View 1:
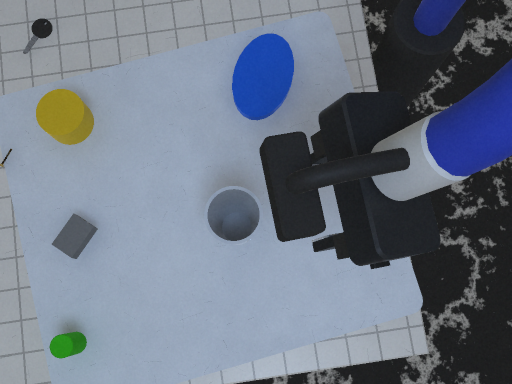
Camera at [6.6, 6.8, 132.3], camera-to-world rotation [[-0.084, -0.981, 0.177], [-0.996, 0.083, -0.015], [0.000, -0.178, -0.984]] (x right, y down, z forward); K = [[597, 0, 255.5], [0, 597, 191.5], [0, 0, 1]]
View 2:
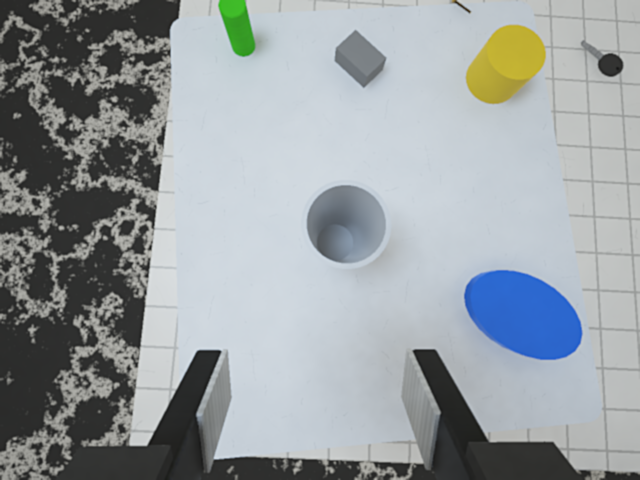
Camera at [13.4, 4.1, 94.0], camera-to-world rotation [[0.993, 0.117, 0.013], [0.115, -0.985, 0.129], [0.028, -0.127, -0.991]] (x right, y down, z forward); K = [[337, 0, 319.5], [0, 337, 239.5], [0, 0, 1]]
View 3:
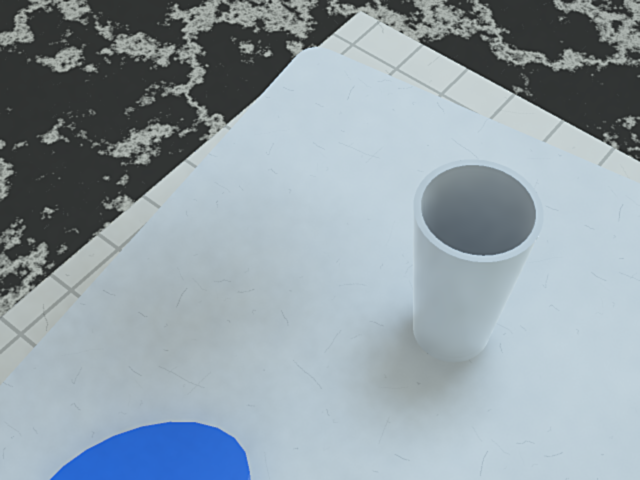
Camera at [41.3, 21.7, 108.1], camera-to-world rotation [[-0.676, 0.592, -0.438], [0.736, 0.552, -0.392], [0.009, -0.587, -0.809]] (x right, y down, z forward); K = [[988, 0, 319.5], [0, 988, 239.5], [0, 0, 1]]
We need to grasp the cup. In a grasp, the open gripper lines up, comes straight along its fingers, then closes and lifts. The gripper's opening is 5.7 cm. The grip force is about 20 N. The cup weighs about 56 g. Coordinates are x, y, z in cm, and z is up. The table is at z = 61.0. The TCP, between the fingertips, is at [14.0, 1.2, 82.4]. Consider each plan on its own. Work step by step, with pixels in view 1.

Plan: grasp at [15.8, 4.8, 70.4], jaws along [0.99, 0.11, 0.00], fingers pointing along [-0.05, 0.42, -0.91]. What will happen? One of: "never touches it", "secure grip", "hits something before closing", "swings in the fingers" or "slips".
Open fingertips: [261, 183] and [272, 236]
Their height above the table: 9.4 cm
Way in: clear.
The fingers overlap it by 0.8 cm from their tips.
They meet a corner or a slope.
That's too steep for friction to hold.
Answer: slips

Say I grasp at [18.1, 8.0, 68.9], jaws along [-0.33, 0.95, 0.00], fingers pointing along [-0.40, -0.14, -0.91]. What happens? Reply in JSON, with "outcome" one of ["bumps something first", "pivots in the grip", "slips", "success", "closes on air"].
Open fingertips: [211, 204] and [259, 183]
Their height above the table: 7.9 cm
Way in: a finger hits the cup at [210, 201].
Answer: {"outcome": "bumps something first"}
